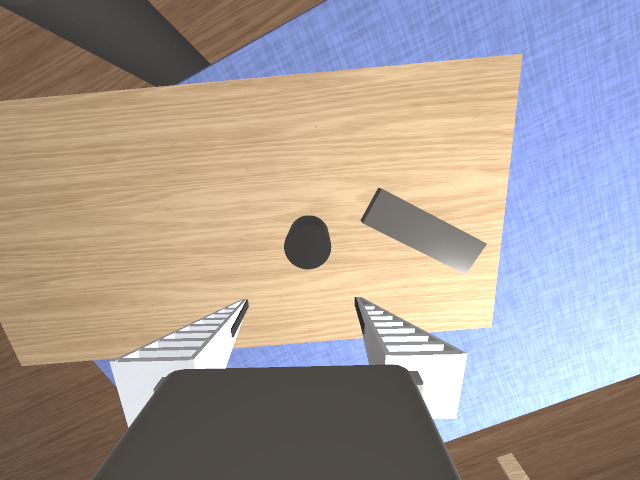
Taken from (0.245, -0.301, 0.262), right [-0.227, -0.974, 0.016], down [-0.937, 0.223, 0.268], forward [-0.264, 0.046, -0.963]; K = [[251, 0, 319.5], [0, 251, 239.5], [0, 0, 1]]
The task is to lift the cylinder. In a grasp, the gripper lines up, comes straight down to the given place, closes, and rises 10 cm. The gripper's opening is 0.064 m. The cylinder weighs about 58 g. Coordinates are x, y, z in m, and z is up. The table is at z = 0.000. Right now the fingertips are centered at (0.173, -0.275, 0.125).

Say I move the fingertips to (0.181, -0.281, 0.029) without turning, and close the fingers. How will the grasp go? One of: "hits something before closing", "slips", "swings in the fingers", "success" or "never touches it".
success

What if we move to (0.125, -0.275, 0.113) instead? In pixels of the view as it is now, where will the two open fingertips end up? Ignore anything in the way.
(273, 352) and (364, 350)

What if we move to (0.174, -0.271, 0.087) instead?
(256, 275) and (342, 274)
